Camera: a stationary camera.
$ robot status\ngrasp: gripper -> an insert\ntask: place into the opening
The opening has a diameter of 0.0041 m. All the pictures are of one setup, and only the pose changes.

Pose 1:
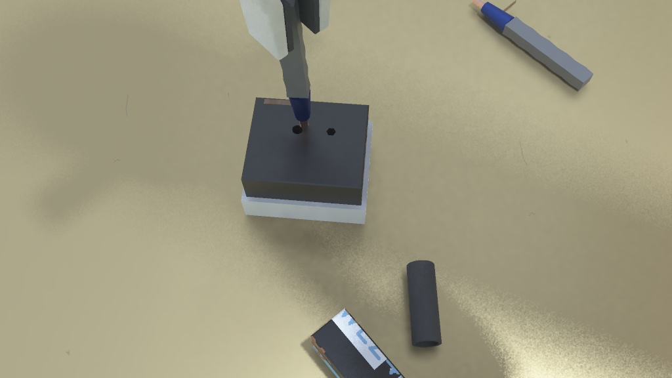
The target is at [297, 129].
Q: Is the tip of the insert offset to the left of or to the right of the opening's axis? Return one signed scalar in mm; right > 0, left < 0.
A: 2.8
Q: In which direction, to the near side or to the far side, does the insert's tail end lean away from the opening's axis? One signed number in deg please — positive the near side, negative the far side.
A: -1

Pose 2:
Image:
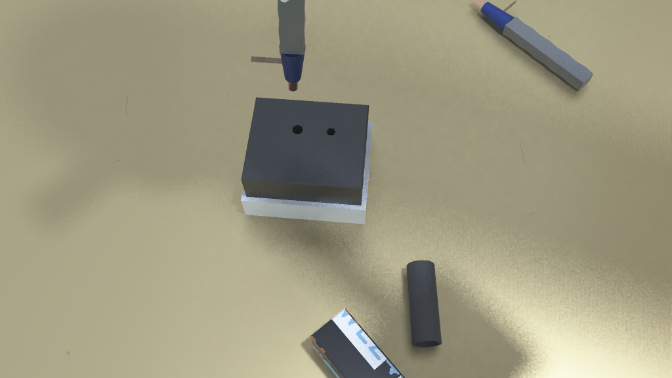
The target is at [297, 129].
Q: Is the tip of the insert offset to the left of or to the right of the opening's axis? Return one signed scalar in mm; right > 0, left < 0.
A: 0.2

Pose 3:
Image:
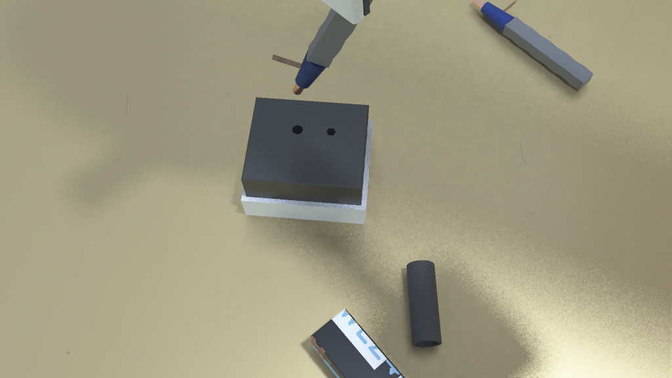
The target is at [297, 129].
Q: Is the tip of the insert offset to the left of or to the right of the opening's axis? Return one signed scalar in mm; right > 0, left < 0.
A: 1.5
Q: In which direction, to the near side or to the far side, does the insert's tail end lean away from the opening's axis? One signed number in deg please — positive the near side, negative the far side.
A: 6

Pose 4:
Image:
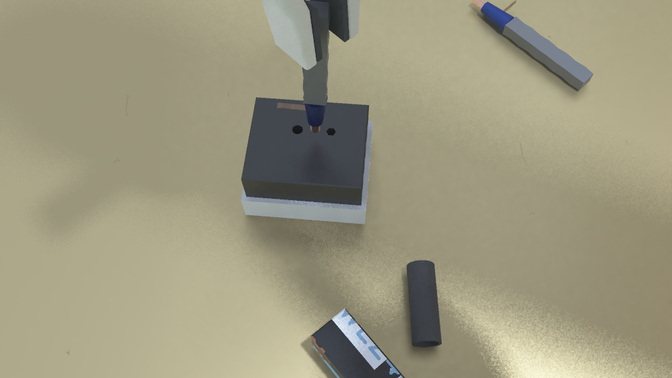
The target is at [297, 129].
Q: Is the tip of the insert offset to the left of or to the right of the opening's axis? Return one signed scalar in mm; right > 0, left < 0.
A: 6.8
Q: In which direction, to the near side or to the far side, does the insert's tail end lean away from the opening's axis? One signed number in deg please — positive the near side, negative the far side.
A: 3
